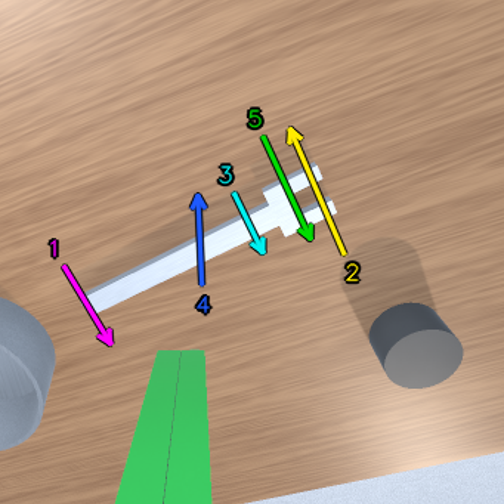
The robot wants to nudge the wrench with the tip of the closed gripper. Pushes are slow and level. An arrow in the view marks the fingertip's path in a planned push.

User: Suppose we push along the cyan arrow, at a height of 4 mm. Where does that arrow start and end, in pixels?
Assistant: From [234, 193] to [262, 252]

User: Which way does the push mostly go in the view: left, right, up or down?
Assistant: down

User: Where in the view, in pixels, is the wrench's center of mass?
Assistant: [207, 245]

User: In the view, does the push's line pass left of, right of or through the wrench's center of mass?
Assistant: Right of it

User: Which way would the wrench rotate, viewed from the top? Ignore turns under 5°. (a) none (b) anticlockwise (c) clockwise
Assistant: c
